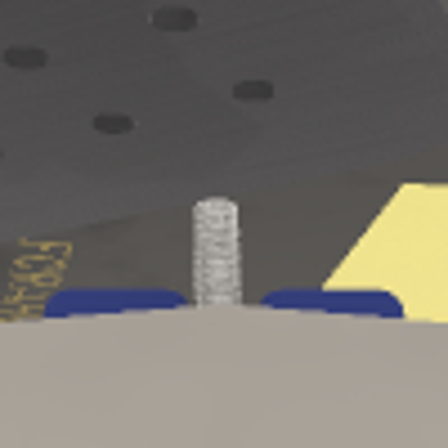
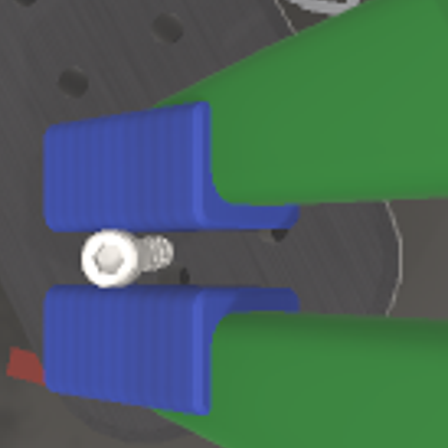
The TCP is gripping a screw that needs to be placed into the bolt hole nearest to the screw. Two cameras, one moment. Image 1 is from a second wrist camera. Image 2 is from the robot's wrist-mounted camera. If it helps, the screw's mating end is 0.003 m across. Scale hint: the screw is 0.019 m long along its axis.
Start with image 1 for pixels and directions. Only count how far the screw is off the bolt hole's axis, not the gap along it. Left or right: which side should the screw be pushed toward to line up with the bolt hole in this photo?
right
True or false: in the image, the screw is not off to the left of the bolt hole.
False
